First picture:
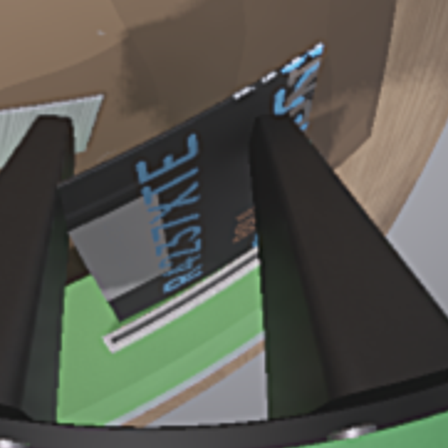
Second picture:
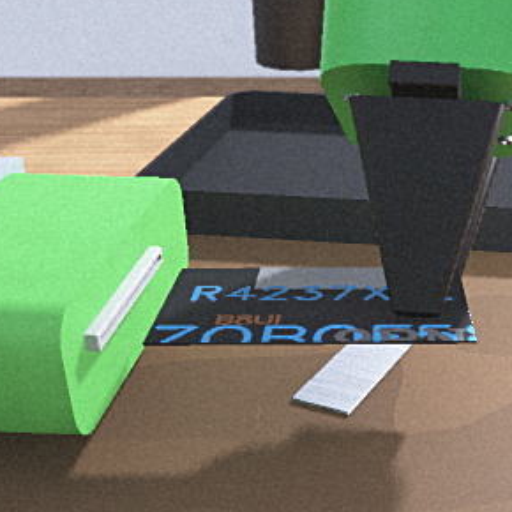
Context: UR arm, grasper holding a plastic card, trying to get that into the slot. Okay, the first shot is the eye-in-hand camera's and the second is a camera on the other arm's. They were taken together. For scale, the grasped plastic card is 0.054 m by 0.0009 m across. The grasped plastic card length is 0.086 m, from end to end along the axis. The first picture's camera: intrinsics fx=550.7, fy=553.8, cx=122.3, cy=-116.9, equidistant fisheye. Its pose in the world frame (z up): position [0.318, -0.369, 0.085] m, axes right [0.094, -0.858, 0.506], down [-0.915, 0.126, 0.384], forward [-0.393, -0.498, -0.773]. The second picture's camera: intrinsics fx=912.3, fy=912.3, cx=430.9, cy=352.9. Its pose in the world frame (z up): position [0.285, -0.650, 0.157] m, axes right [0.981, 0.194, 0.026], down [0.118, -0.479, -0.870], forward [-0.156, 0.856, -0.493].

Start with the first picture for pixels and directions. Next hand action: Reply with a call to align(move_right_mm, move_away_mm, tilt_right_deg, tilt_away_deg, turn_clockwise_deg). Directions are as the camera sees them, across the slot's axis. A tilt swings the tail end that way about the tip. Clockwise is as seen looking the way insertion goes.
align(-2.1, -2.9, 3, 3, -4)
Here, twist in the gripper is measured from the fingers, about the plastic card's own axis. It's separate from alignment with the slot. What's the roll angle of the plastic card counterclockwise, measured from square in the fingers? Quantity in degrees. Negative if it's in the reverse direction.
+28.7
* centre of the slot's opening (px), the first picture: (192, 296)
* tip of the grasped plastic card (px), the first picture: (203, 277)
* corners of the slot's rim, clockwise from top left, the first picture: (110, 338), (262, 247), (266, 251), (114, 343)
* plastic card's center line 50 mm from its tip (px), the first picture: (201, 208)
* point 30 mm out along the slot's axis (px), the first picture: (198, 259)
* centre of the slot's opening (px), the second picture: (133, 294)
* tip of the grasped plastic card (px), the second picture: (163, 303)
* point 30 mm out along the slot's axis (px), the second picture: (238, 298)
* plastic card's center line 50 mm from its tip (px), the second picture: (341, 302)
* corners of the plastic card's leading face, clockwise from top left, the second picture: (180, 269), (180, 272), (143, 343), (143, 340)
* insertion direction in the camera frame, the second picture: [-1.00, -0.04, 0.01]
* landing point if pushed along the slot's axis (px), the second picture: (130, 302)
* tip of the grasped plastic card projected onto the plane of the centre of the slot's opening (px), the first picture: (201, 288)
